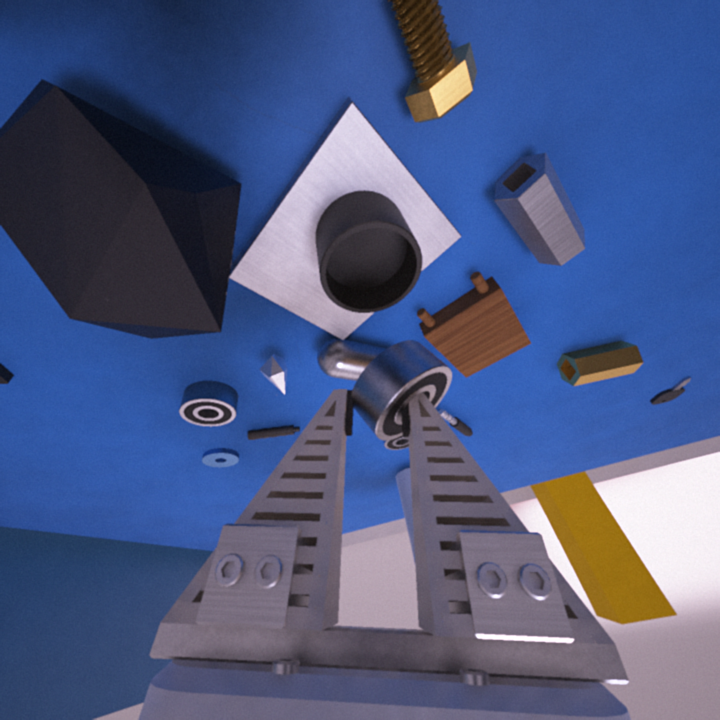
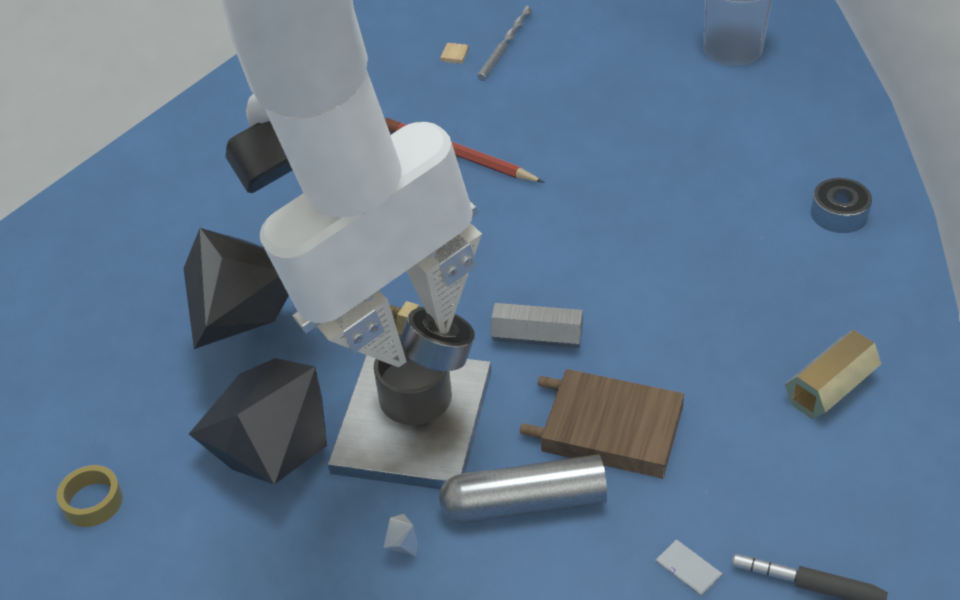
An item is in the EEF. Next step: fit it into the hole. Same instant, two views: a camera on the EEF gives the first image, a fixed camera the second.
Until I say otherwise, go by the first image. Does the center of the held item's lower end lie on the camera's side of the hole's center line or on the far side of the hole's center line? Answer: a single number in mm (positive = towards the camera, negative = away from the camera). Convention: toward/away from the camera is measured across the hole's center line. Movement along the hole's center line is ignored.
-23.6
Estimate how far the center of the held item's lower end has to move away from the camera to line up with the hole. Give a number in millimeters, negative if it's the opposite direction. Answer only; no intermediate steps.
-23.6
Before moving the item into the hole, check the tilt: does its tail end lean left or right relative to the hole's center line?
right
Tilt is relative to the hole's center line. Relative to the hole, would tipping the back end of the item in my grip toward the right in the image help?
No
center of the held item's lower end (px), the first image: (389, 378)
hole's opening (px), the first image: (371, 273)
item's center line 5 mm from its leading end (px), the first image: (398, 387)
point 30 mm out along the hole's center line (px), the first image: (389, 328)
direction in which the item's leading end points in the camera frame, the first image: [-0.57, -0.60, 0.56]
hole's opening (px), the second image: (411, 363)
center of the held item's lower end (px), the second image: (433, 350)
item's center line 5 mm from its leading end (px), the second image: (436, 342)
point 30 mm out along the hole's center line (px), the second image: (405, 323)
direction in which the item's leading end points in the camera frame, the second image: [-0.30, 0.83, 0.47]
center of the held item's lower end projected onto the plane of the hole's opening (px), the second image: (437, 392)
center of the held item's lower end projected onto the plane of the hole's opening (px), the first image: (373, 321)
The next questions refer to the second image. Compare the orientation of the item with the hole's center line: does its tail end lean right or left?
right
